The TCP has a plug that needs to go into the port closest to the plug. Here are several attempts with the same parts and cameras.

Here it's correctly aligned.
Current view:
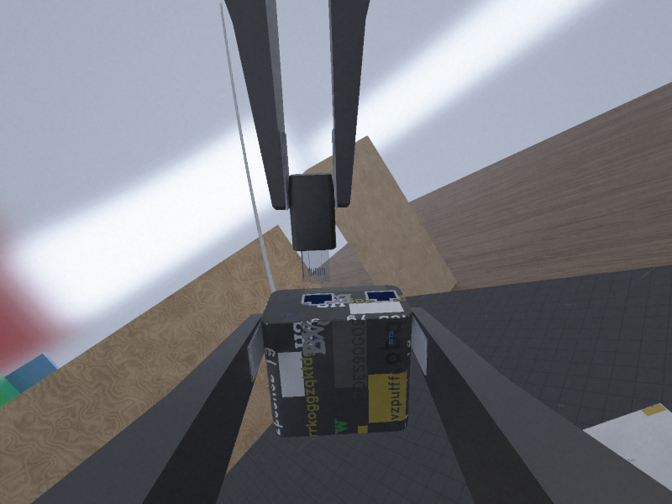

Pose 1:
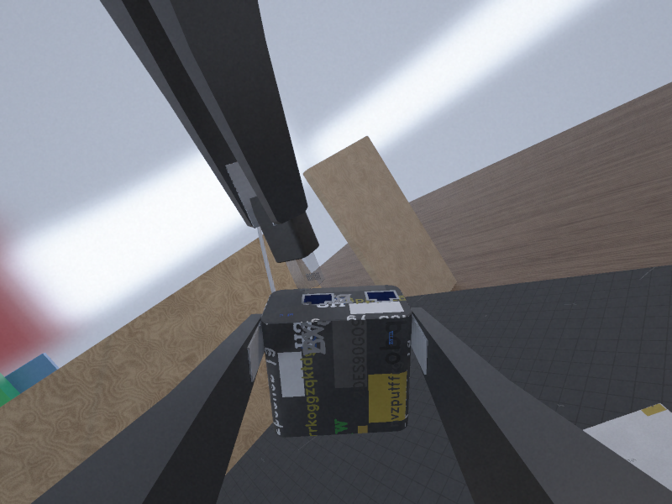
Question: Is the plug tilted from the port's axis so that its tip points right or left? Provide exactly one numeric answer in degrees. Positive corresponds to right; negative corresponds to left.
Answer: +19
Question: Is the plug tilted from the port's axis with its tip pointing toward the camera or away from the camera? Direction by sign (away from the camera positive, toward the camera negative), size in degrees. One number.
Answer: -2
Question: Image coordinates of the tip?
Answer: (311, 284)
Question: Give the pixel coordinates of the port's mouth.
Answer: (317, 298)
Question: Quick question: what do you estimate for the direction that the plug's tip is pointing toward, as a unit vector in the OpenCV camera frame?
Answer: [0.36, 0.90, 0.27]

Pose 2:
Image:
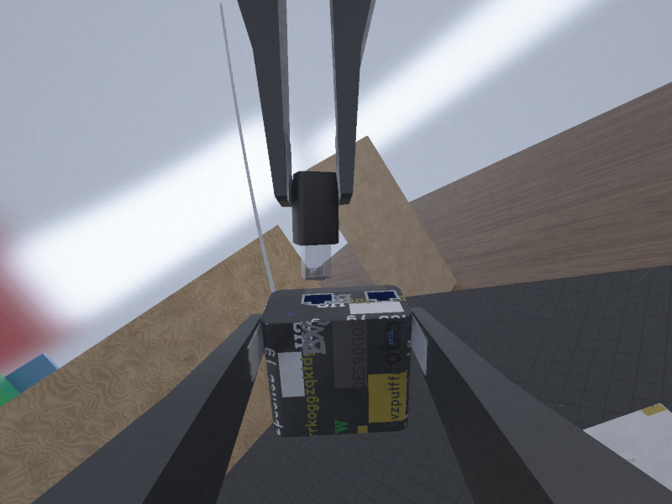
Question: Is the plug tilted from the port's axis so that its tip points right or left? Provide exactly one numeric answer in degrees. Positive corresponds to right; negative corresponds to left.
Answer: -2
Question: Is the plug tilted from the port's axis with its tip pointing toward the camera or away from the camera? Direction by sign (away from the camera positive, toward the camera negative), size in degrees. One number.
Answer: -10
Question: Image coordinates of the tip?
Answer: (316, 278)
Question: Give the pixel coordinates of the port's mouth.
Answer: (317, 298)
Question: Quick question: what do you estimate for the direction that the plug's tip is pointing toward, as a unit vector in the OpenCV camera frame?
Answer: [0.01, 0.99, 0.11]

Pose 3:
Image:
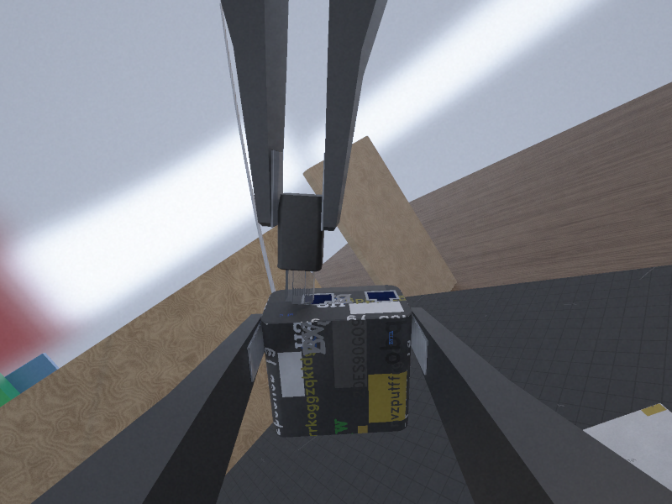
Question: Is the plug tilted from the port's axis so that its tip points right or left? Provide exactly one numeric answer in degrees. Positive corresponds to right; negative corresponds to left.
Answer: -5
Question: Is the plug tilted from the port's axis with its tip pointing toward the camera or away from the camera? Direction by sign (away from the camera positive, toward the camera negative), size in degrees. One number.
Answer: -3
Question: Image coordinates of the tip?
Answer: (299, 299)
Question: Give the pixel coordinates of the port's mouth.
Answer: (317, 298)
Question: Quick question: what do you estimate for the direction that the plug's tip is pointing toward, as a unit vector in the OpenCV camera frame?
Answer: [-0.05, 0.97, 0.24]

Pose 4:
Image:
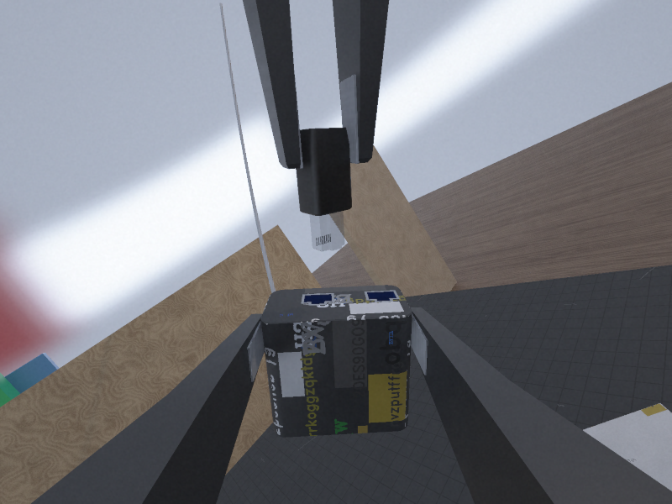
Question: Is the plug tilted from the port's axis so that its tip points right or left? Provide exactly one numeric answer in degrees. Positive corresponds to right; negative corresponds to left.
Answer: +1
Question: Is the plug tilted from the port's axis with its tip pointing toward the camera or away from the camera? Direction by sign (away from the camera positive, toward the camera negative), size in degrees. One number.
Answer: +2
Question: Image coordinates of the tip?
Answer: (328, 246)
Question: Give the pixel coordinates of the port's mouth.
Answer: (317, 298)
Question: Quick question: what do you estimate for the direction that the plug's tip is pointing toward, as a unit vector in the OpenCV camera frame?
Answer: [0.06, 0.94, 0.33]

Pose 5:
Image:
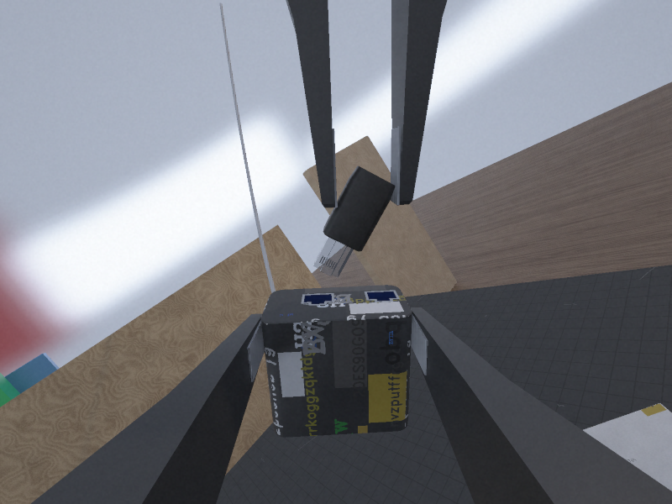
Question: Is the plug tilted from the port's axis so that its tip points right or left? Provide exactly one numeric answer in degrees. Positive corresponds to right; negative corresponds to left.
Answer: -29
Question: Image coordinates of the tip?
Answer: (325, 269)
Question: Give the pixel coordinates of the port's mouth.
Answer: (317, 298)
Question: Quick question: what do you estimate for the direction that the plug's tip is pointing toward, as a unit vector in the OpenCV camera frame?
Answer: [-0.46, 0.85, 0.26]
